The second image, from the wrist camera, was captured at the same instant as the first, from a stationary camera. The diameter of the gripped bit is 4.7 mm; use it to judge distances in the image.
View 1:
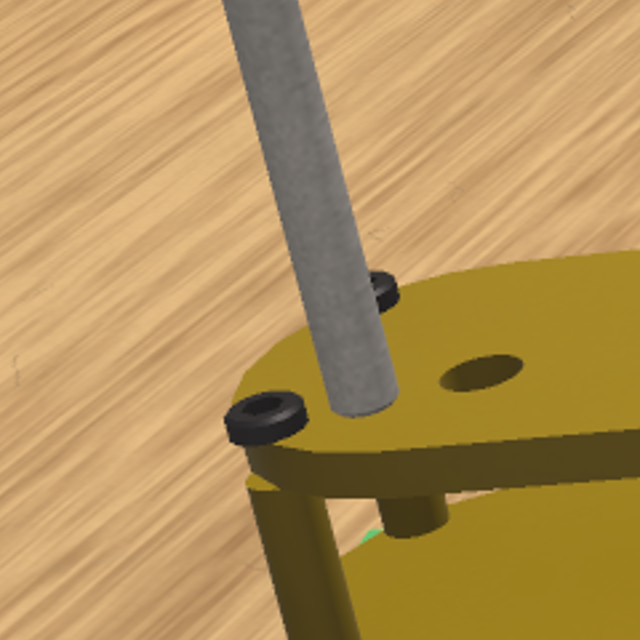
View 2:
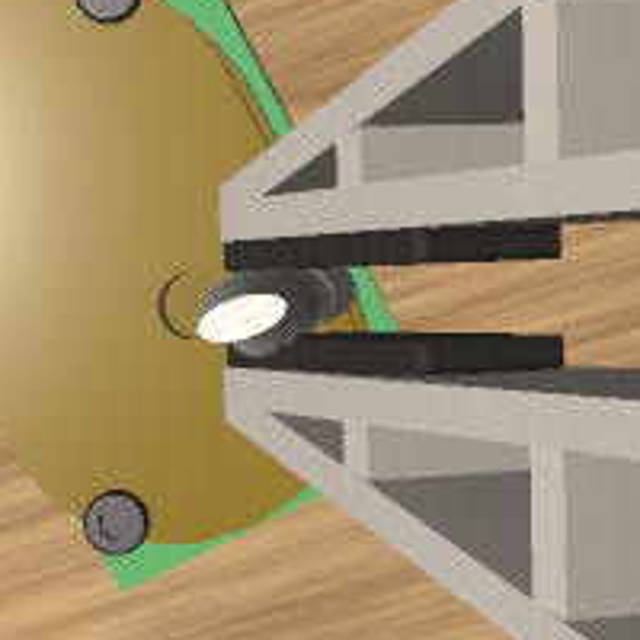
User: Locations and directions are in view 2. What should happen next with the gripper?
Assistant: Move the gripped bit 11.4 mm left and 1.4 mm toward the bottom of the picture. Then push it straight in.

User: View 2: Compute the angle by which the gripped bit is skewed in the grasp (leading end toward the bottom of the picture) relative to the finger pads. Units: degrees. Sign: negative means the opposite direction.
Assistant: -0.5
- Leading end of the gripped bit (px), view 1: (366, 405)
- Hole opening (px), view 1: (481, 373)
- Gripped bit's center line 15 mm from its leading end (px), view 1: (311, 197)
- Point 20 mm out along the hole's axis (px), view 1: (414, 101)
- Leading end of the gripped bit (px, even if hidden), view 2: (327, 289)
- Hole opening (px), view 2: (193, 305)
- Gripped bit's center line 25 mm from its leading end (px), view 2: (305, 297)
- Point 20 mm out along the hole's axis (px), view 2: (160, 310)
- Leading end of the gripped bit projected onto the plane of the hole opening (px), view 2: (329, 289)
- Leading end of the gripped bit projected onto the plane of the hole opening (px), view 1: (376, 445)

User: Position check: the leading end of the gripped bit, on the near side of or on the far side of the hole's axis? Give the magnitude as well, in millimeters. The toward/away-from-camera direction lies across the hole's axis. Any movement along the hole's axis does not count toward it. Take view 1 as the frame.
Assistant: Near side, 8.2 mm

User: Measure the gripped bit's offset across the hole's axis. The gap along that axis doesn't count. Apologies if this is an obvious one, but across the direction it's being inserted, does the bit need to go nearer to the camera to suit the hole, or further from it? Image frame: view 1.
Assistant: further
